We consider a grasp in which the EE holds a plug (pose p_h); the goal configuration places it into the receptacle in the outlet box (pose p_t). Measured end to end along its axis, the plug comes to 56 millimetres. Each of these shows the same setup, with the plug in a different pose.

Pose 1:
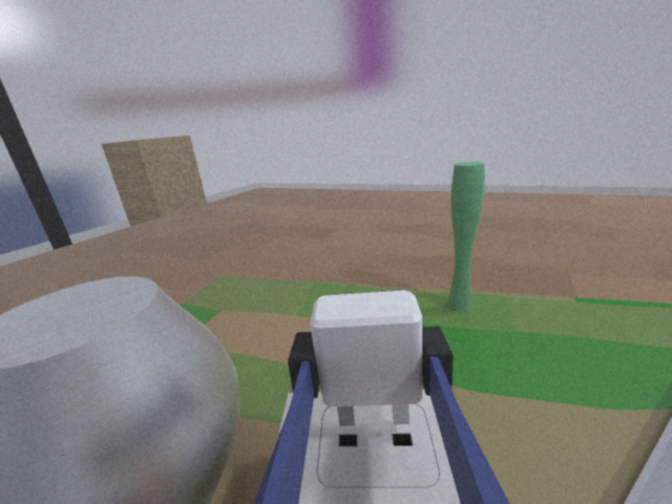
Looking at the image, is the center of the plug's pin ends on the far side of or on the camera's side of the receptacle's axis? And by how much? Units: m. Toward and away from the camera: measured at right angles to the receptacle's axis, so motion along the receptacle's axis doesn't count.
far side, 0.0038 m

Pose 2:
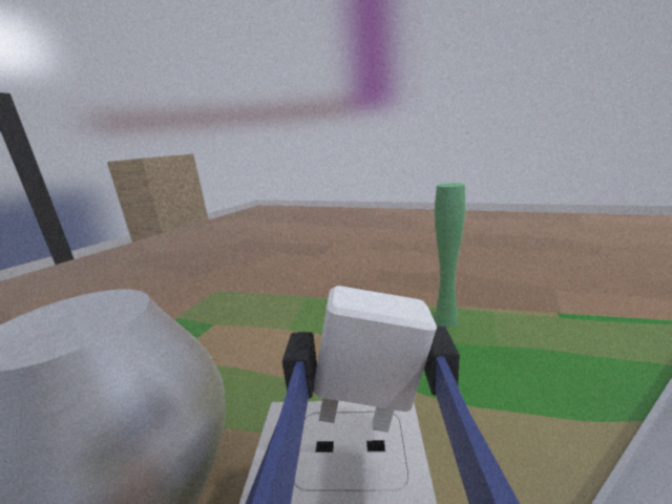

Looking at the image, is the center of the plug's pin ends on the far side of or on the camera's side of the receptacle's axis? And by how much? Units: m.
camera's side, 0.0018 m

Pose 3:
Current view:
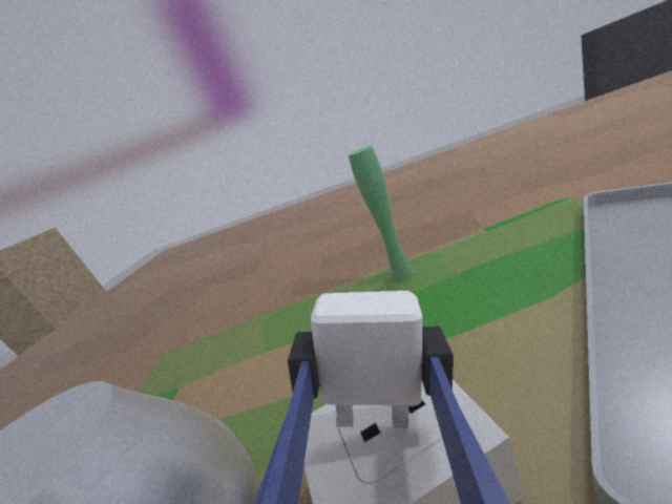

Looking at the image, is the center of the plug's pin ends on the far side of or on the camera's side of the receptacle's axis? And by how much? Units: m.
camera's side, 0.0012 m

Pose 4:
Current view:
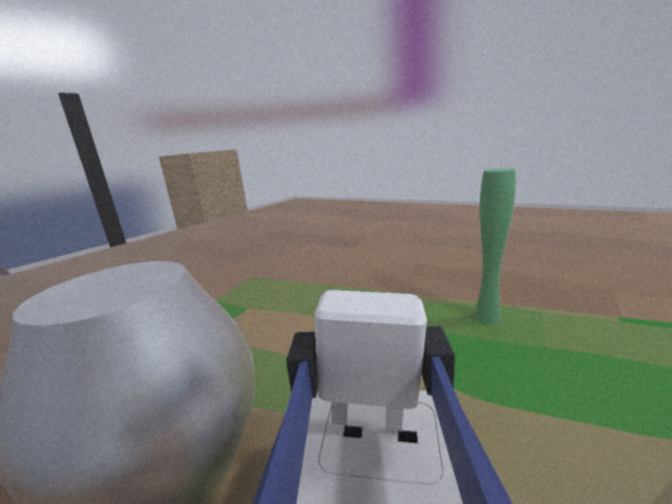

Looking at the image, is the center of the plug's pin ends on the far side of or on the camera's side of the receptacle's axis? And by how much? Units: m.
far side, 0.0019 m

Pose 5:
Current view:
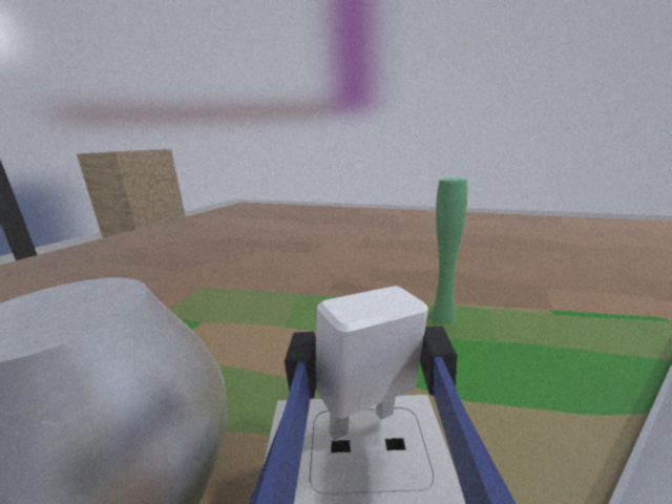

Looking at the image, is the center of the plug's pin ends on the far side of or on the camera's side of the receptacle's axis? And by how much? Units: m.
far side, 0.0041 m

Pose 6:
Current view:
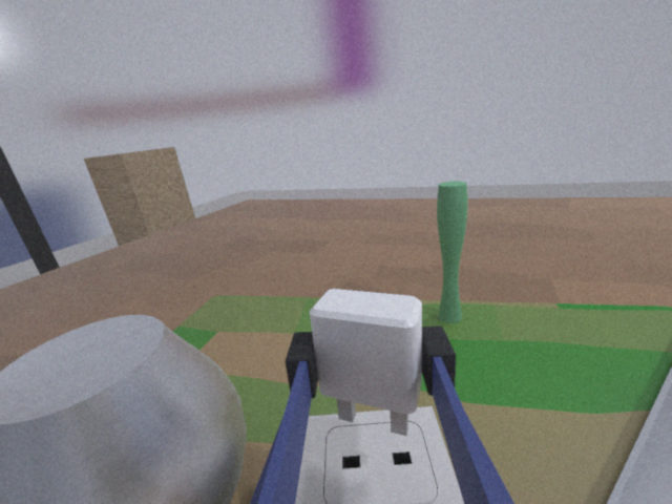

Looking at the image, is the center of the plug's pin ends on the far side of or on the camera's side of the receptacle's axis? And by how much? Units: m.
camera's side, 0.0003 m

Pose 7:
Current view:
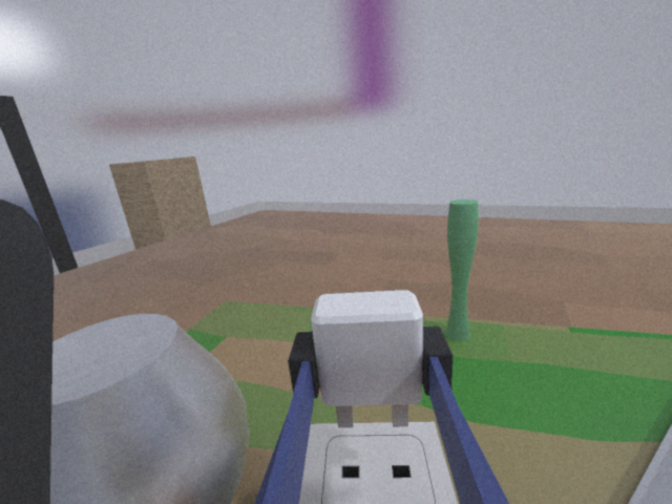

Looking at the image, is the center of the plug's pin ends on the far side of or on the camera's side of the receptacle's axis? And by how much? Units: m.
0.0000 m
